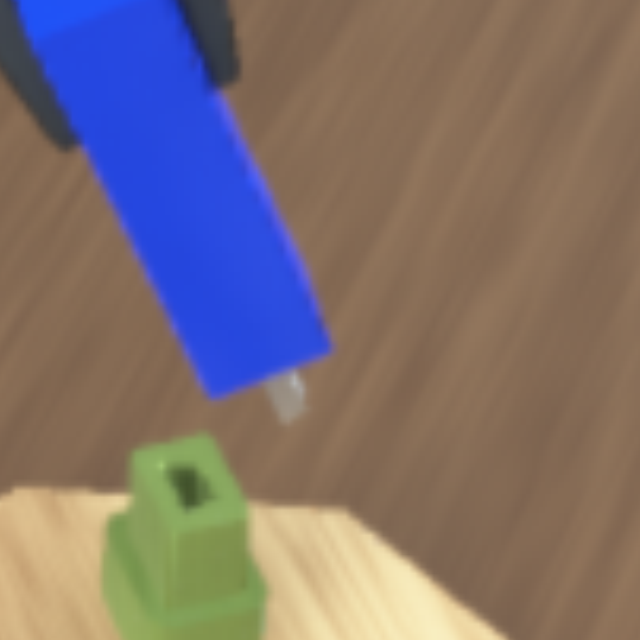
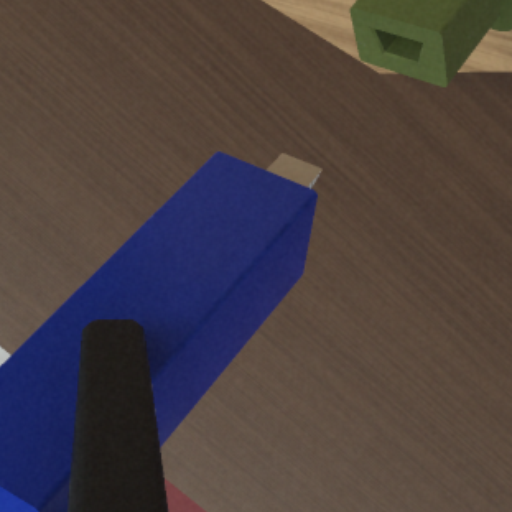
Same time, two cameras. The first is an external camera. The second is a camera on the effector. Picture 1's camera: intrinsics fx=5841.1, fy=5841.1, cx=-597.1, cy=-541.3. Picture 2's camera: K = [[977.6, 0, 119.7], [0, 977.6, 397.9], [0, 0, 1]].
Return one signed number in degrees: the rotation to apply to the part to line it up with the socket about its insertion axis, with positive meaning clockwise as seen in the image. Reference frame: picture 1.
-9
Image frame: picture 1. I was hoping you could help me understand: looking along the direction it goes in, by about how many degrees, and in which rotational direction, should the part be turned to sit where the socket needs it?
9° counterclockwise
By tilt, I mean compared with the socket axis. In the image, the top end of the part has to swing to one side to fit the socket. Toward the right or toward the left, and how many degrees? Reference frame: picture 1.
Toward the right, 22°
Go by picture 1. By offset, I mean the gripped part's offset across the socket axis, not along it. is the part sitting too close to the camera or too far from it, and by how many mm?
too close to the camera, 1.3 mm
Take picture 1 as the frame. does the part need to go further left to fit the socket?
yes
